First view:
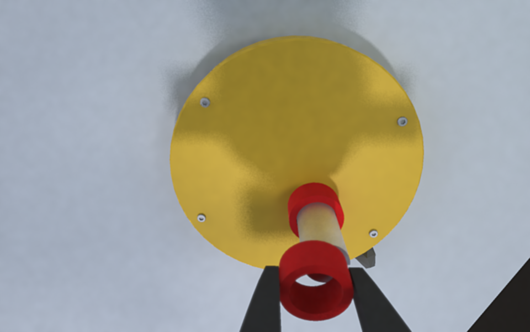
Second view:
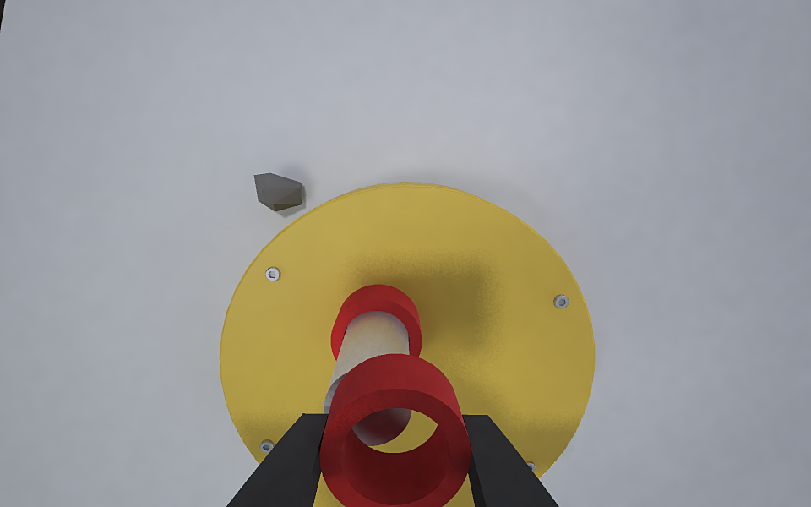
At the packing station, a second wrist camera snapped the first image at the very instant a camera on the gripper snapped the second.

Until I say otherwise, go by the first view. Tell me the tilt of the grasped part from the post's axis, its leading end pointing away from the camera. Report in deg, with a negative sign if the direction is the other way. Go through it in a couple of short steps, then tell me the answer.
If it were straight, the grasped part would be seen about 40° from end-on
It's seen about 41° from end-on
Its tail end leans 41 - 40 = 1° further from the camera, so its leading end points nearer to the camera
Answer: -1

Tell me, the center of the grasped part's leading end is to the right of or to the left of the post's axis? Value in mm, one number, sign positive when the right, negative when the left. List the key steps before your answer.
Leading end at (312, 267), post at (326, 264)
Gap along the axis ≈ 1.8 mm
Pushed straight on, it lands at (312, 264)
Its miss has a component of 14.2 px to the left
Scale that way ≈ 2.5 px/mm
Offset = 14.2 / 2.5 = 5.7 mm
Answer: -5.7
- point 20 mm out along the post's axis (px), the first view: (335, 301)
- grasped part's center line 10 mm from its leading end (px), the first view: (314, 285)
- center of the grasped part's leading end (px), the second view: (394, 412)
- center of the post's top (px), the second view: (368, 408)
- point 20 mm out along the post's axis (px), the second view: (359, 477)
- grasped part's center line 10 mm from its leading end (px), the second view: (395, 442)
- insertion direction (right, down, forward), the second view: [-0.01, -0.22, 0.98]
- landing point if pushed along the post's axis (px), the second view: (394, 407)

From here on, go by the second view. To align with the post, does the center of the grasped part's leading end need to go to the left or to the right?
left

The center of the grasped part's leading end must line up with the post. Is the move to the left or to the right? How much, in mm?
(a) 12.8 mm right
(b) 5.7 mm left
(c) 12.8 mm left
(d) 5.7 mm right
b
